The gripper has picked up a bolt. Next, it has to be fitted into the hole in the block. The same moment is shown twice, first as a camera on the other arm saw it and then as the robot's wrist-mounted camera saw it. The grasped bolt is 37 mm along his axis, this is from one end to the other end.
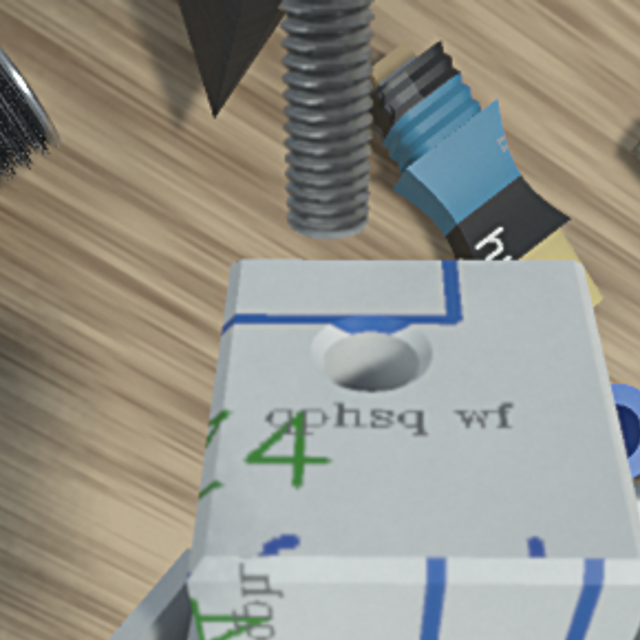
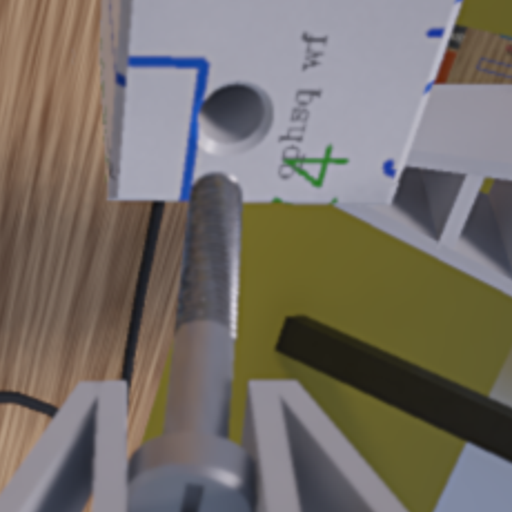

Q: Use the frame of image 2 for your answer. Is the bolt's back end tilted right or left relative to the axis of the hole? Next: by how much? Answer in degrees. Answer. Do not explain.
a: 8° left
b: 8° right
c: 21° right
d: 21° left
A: a
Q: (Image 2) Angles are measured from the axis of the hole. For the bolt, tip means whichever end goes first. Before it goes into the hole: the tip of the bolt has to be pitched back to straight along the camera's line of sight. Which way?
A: Toward the lens
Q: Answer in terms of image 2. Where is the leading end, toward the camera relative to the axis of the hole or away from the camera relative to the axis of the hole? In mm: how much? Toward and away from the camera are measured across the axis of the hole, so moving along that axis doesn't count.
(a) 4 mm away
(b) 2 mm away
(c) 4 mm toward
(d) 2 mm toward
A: b
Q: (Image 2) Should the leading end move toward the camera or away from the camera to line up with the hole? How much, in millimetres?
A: toward, 2 mm
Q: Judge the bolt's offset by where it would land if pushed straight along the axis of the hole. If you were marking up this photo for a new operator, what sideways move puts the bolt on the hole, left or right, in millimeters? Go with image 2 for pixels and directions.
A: Right, 3 mm
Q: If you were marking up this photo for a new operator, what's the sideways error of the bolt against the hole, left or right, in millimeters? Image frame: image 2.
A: Left, 3 mm
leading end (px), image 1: (328, 223)
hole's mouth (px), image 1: (371, 352)
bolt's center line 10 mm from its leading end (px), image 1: (327, 24)
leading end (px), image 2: (216, 193)
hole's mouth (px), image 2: (232, 119)
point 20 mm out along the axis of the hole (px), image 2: (259, 258)
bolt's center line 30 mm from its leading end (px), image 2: (195, 437)
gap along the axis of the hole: 8 mm
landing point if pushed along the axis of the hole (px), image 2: (208, 144)
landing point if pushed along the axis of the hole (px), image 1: (329, 333)
